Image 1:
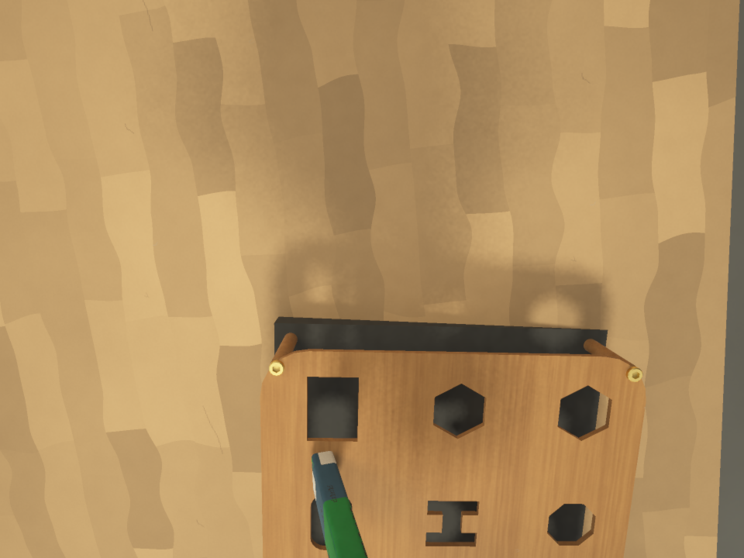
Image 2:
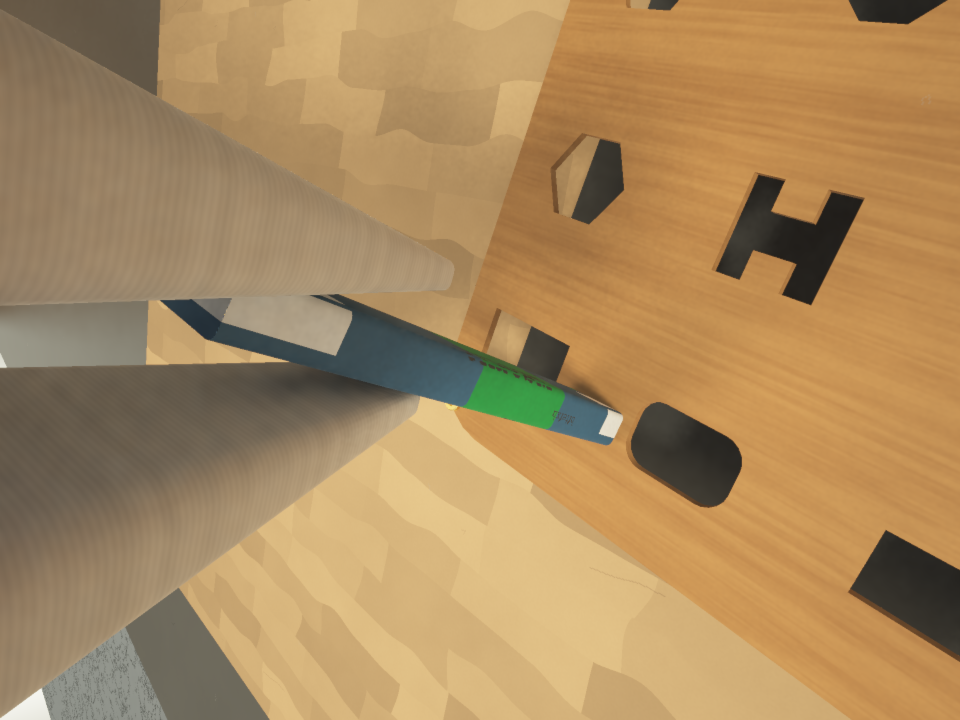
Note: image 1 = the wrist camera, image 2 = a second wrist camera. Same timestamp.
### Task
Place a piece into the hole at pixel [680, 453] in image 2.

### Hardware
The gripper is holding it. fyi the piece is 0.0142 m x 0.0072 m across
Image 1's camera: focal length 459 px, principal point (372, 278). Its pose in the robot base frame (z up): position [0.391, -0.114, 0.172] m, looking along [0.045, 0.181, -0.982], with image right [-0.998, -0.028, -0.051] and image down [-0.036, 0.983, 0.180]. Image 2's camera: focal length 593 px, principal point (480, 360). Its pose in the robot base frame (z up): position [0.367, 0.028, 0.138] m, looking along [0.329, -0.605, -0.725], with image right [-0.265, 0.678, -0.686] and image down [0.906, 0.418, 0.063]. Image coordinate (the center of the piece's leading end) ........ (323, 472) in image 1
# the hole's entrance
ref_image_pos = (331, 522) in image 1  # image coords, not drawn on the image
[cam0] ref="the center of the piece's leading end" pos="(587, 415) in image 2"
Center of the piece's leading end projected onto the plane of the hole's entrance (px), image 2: (590, 415)
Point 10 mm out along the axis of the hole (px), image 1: (329, 545)
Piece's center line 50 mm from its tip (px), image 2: (427, 361)
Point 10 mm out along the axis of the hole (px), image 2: (655, 459)
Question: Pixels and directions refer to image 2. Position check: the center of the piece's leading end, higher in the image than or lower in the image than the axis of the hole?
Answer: Higher
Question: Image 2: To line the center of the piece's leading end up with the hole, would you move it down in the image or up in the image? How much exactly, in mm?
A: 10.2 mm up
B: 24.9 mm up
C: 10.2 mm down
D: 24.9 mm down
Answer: C
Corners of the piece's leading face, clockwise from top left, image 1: (311, 453), (333, 450), (335, 489), (313, 493)
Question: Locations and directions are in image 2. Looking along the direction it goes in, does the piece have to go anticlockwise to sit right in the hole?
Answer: No
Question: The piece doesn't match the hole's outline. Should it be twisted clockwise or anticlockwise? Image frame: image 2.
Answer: clockwise
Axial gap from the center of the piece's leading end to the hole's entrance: 1.0 mm
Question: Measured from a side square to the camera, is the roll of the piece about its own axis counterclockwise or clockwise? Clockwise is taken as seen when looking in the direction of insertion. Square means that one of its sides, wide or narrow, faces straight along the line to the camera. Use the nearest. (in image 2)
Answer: Clockwise
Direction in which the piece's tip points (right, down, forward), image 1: [-0.26, -0.17, 0.95]
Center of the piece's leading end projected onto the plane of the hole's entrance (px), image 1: (323, 470)
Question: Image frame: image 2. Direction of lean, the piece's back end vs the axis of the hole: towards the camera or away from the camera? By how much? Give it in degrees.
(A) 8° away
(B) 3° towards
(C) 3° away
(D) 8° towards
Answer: D
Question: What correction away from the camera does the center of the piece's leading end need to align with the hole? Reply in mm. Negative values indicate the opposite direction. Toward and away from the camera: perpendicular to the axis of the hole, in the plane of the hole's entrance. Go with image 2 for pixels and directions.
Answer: -16.9
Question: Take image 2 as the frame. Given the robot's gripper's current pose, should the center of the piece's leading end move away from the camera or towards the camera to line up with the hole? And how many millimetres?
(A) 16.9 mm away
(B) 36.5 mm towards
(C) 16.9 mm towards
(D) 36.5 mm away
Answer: C
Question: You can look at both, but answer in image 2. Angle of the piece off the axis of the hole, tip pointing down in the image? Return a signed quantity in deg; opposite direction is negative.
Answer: +11
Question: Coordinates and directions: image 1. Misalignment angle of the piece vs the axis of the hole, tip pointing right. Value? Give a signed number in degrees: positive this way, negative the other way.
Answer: -13
